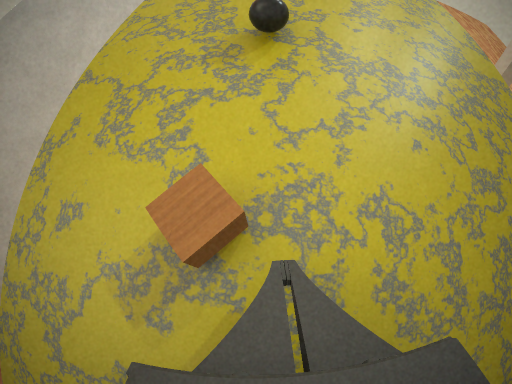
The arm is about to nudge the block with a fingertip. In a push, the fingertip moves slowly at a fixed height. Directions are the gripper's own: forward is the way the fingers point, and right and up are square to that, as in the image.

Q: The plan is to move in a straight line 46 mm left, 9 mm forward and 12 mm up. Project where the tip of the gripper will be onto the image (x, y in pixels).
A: (202, 238)

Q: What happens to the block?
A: It slides, and turns clockwise by about 20° (seen from above).

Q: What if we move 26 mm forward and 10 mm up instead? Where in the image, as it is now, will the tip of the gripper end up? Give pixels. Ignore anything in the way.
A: (279, 227)

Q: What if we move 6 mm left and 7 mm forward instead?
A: (272, 257)

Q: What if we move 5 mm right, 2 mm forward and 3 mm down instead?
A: (292, 264)

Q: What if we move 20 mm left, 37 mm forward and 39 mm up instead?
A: (246, 180)
